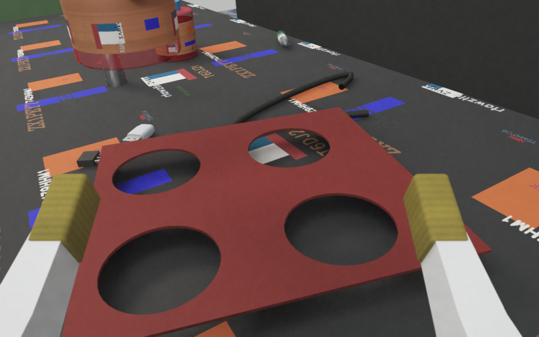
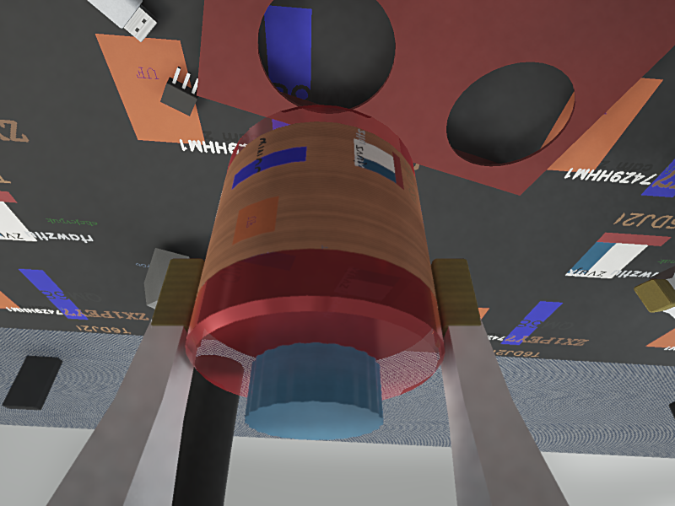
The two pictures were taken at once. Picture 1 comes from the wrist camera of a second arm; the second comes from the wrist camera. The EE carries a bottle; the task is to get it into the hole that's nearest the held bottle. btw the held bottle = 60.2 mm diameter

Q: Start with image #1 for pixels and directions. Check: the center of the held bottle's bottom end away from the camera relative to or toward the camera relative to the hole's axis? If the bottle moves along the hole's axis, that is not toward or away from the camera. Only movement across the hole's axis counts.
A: Toward

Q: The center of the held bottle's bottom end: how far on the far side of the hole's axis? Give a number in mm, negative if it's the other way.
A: -2.5

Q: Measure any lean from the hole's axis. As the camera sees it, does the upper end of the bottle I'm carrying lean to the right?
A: Yes

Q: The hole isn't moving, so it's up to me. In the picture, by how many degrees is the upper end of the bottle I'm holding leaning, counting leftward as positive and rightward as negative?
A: -2°

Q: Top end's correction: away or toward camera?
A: away

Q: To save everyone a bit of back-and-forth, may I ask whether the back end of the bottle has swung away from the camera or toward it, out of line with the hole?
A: Toward
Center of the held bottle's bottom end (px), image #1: [130, 55]
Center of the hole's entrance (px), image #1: [157, 169]
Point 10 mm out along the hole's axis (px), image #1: [154, 157]
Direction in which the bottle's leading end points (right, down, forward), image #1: [0.02, 0.85, 0.53]
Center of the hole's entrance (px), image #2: [326, 54]
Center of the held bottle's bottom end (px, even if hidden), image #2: [322, 182]
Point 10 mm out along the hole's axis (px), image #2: [325, 66]
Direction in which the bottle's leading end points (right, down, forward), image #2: [0.00, -0.79, 0.61]
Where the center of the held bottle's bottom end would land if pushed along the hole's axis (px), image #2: [332, 54]
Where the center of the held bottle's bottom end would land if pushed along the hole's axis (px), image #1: [158, 171]

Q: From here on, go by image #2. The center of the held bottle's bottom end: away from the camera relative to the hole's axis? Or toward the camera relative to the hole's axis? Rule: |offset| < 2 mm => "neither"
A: neither
